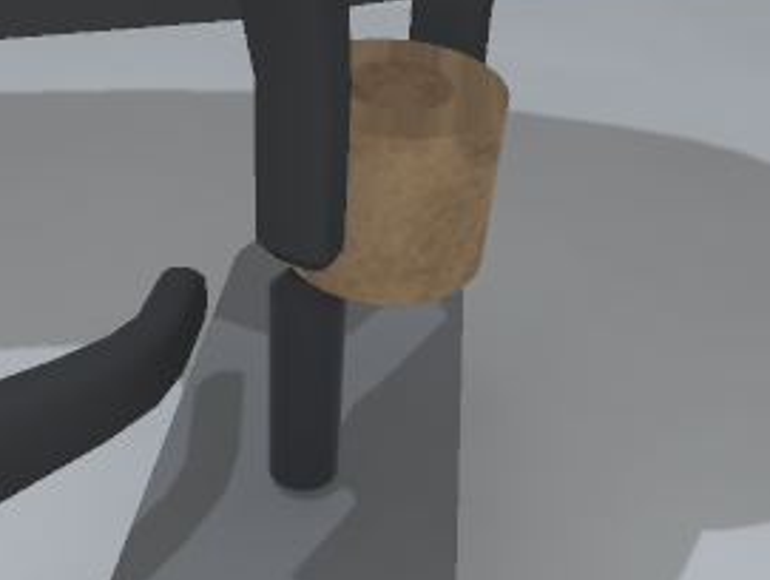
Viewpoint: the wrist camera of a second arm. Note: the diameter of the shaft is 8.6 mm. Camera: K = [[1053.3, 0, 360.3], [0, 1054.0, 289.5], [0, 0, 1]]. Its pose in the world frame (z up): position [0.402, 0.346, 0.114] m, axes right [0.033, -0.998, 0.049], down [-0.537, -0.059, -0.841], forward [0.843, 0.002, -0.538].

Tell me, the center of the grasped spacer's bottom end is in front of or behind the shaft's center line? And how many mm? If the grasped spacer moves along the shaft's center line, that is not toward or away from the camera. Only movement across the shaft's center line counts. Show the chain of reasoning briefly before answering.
Leading end at (381, 245), shaft at (308, 271)
Gap along the axis ≈ 2.5 mm
Pushed straight on, it lands at (380, 265)
Its miss has a component of 9.5 px away from the viewer
Scale that way ≈ 4.82 px/mm
Offset = 9.5 / 4.82 = 2.0 mm
Answer: Behind, 2.0 mm

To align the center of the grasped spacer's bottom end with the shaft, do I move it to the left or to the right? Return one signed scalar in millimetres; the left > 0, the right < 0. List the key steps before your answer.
Leading end at (381, 245), shaft at (308, 271)
Gap along the axis ≈ 2.5 mm
Pushed straight on, it lands at (380, 265)
Its miss has a component of 71.7 px to the right
Scale that way ≈ 9.24 px/mm
Offset = 71.7 / 9.24 = 7.8 mm
Answer: 7.8

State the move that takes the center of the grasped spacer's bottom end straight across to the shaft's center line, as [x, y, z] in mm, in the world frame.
[-2.1, 7.7, 0.0]

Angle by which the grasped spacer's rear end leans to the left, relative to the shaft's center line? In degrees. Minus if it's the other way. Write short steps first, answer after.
Leading end at (381, 245)
10 mm back along its center line: (389, 164)
If it were straight, that would be at (387, 161)
The difference has a component of 2.1 px to the right
At about 9.76 px/mm, that's 2.1 / 9.76 = 0.2 mm
Its rear end leans asin(0.2 / 10) = 1° that way, so its leading end points to the left
Answer: -1

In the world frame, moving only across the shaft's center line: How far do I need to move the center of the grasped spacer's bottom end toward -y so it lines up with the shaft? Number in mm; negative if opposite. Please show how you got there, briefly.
Move to the right ≈ -7.8 mm, along [0.02, -1.00, 0.00]
Move away from the viewer ≈ -2.0 mm, along [1.00, 0.02, 0.00]
y: -7.8 × -1.0 + -2.0 × 0.02 = 7.8 mm
Answer: -7.8

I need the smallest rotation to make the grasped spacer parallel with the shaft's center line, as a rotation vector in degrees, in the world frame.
[-1, 4, 0]

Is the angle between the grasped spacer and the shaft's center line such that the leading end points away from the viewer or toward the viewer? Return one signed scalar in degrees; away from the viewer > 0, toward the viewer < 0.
4

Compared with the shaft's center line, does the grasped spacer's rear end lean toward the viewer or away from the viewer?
Toward

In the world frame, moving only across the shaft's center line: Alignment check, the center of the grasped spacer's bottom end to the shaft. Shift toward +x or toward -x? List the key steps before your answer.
Move to the right ≈ -7.8 mm, along [0.02, -1.00, 0.00]
Move away from the viewer ≈ -2.0 mm, along [1.00, 0.02, 0.00]
x: -7.8 × 0.02 + -2.0 × 1.0 = -2.2 mm
Answer: -x

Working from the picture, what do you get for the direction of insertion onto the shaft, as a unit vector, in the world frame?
[0.00, 0.00, -1.00]

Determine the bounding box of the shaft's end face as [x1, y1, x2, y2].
[287, 260, 329, 282]

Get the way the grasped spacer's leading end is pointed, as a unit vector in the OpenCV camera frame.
[-0.07, 0.80, 0.59]
